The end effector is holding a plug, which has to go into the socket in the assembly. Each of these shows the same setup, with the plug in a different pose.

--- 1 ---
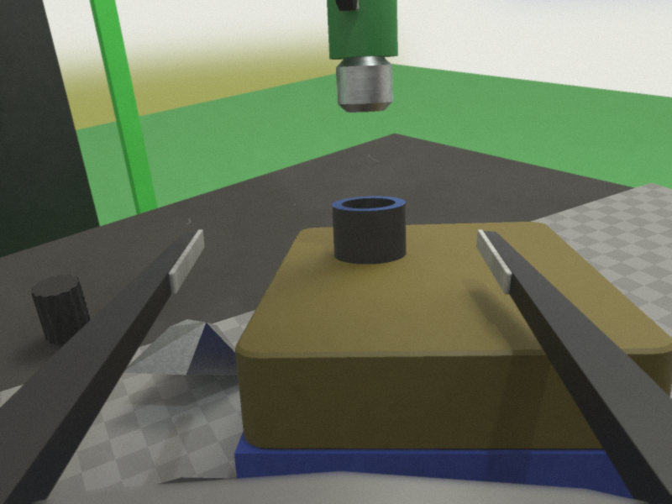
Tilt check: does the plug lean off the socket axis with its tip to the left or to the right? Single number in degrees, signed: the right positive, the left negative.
0
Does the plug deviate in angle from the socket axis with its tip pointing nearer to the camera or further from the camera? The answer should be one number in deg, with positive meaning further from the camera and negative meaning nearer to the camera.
0
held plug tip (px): (365, 111)
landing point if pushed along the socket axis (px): (368, 203)
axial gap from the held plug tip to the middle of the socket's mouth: 25.7 mm

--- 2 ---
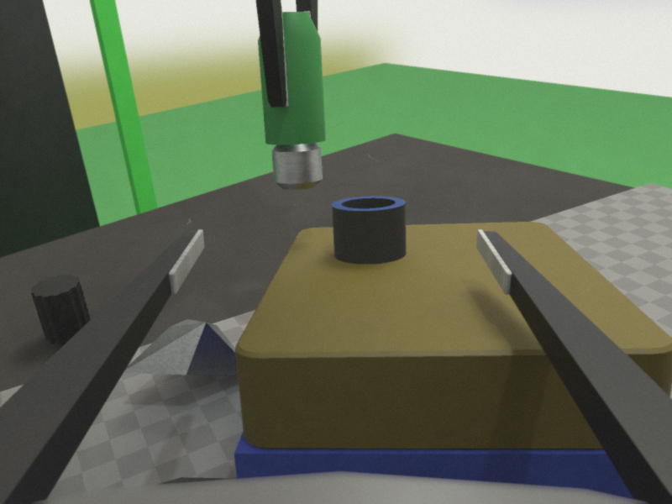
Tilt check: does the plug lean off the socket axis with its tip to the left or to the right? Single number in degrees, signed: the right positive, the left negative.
0
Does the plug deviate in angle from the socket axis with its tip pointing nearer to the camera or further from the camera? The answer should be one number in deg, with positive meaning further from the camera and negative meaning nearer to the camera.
0
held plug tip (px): (298, 186)
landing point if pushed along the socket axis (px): (299, 195)
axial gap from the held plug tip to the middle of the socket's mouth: 2.7 mm

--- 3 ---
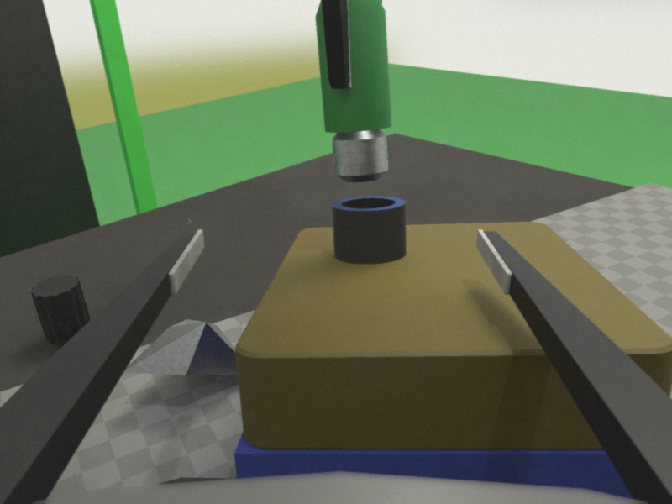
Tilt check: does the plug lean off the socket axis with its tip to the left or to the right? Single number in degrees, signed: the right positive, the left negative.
2
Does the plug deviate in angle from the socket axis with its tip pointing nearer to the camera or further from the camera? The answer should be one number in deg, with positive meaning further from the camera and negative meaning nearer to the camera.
0
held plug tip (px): (361, 179)
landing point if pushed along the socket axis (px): (362, 203)
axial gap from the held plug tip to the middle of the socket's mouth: 7.1 mm

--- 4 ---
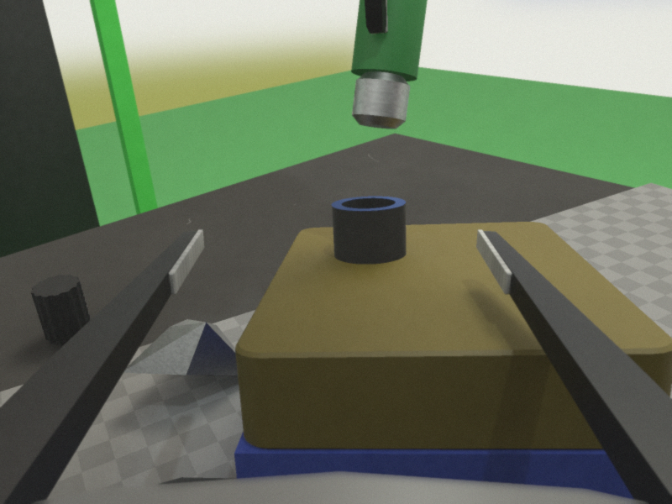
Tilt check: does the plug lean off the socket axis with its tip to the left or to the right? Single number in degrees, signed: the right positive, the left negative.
-9
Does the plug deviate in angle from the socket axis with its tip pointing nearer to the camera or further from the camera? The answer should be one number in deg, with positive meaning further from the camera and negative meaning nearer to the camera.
-8
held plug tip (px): (377, 126)
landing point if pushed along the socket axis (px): (379, 200)
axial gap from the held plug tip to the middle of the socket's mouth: 21.1 mm

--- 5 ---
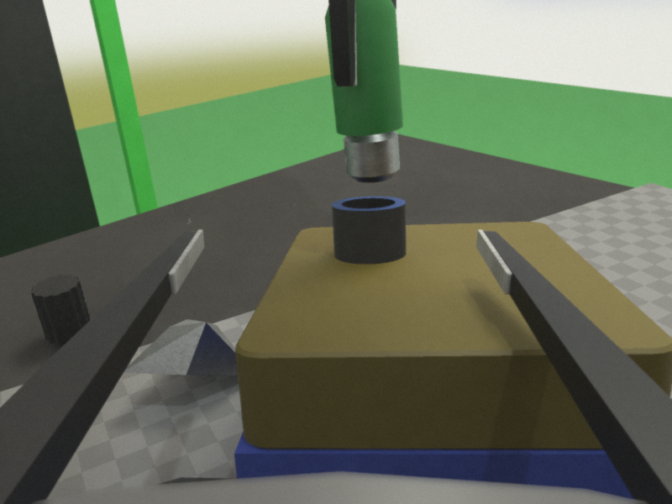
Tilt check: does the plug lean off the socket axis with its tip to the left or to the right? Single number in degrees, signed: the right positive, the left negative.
3
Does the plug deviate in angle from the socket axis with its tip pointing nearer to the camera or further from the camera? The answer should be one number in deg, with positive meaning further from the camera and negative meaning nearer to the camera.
7
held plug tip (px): (373, 177)
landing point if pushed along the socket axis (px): (374, 201)
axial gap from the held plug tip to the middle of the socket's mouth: 7.1 mm

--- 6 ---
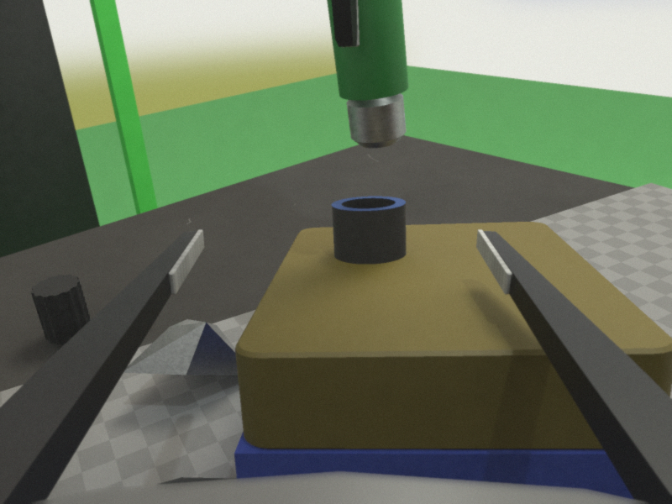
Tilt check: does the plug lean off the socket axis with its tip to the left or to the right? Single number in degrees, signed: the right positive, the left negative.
4
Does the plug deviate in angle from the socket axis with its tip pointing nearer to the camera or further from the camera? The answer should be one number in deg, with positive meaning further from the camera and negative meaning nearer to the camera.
12
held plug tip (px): (379, 141)
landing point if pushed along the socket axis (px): (380, 203)
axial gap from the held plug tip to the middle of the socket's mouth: 17.3 mm

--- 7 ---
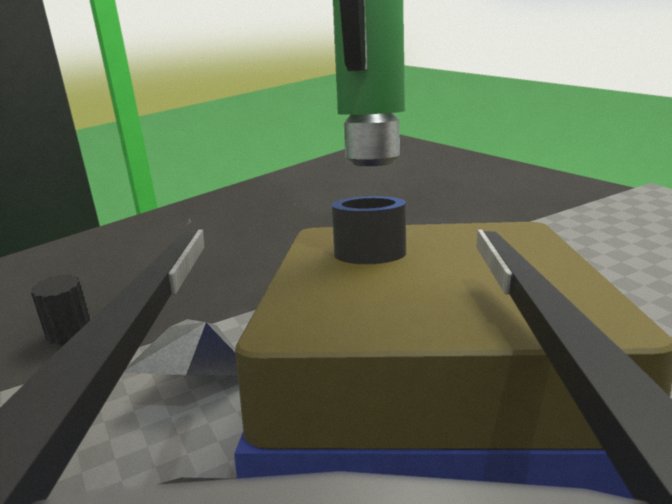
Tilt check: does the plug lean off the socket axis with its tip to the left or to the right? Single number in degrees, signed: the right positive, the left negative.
0
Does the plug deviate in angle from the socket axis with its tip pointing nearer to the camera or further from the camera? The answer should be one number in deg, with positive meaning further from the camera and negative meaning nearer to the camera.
0
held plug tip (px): (372, 163)
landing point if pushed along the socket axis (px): (373, 203)
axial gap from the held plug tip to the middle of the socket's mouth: 11.3 mm

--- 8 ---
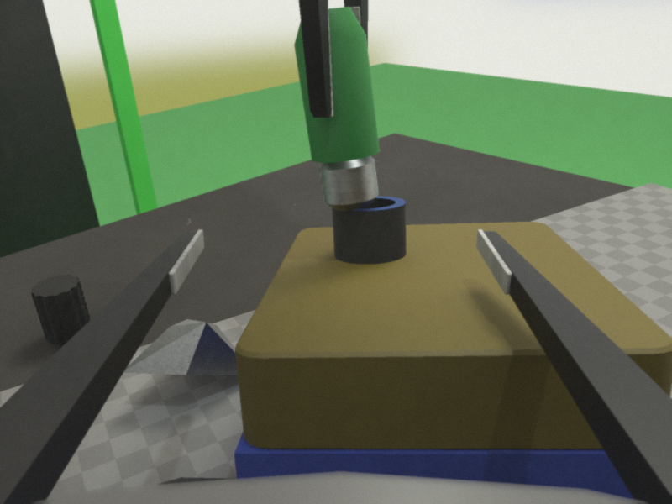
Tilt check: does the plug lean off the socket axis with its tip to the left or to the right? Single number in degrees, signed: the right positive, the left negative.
5
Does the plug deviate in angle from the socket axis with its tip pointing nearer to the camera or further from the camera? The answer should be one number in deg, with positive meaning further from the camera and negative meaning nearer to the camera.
3
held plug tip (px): (352, 205)
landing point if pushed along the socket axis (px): (352, 207)
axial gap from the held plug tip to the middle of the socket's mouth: 0.7 mm
